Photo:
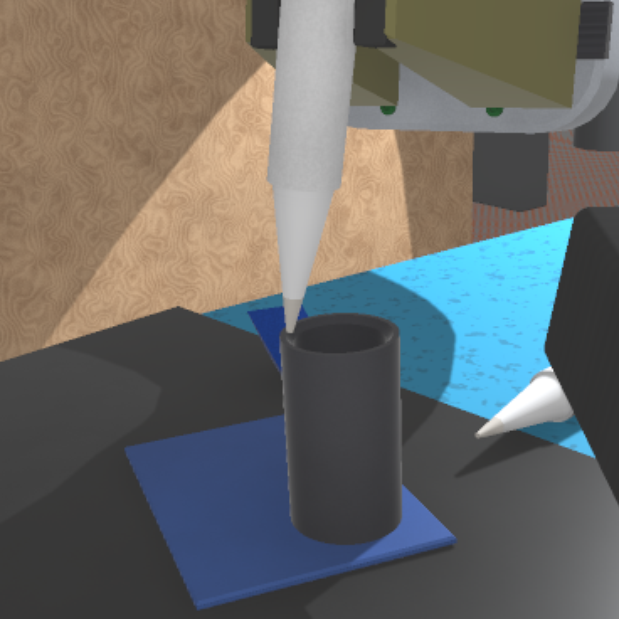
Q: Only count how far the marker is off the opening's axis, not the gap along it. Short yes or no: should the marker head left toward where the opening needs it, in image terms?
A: No
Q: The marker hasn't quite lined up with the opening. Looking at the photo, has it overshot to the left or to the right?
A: It has overshot to the left.
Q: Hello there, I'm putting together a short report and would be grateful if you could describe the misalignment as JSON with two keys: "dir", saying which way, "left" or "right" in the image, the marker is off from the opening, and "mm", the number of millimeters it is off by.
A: {"dir": "left", "mm": 12.9}
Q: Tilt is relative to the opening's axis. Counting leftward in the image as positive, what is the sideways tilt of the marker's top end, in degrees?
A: -8°
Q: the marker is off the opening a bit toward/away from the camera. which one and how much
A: toward, 3.9 mm
